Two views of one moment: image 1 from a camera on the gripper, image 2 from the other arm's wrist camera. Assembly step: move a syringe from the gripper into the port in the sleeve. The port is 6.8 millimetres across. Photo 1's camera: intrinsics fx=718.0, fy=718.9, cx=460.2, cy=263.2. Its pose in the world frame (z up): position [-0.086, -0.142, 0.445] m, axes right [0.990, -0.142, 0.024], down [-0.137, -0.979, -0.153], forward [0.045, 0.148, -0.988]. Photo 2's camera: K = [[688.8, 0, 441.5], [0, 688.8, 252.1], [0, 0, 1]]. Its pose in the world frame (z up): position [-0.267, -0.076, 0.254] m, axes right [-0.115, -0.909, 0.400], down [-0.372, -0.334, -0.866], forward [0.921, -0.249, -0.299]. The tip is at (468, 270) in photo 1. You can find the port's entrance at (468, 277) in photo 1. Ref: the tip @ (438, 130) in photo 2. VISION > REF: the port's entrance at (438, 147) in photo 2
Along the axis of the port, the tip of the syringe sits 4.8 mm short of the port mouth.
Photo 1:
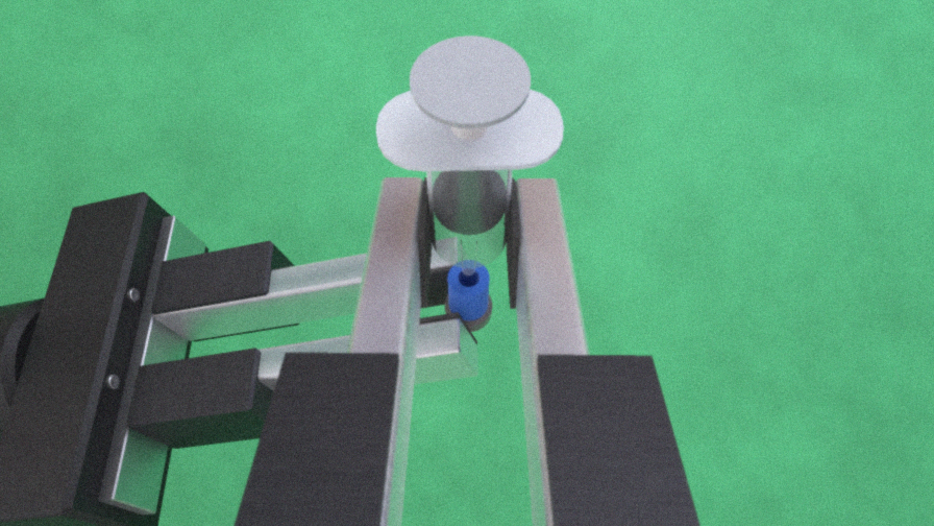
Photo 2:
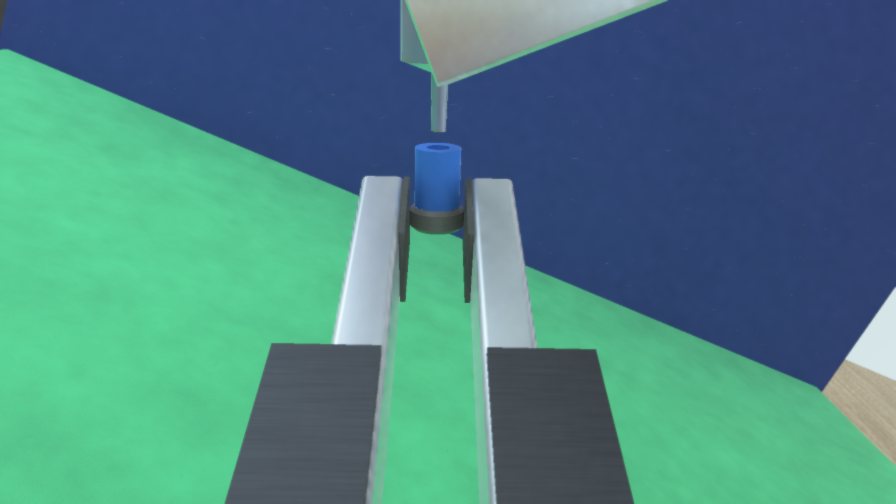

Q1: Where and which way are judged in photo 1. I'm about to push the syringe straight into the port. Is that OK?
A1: Yes. It's lined up and straight, so push it straight in.
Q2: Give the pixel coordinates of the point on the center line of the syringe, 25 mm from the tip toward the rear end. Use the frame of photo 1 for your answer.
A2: (469, 224)
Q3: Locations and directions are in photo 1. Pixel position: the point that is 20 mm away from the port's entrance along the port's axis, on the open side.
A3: (468, 243)
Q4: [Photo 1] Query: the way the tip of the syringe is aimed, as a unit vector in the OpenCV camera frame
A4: [0.01, 0.52, 0.86]
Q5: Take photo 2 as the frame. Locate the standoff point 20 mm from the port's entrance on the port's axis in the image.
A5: (439, 75)
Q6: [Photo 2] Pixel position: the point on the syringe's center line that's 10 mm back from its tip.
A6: (439, 94)
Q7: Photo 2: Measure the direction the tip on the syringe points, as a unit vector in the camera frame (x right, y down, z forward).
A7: [-0.02, 0.94, 0.35]
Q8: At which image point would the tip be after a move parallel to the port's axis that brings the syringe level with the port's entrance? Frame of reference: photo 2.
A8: (438, 147)
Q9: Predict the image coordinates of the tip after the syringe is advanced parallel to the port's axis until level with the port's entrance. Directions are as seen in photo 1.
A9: (468, 277)
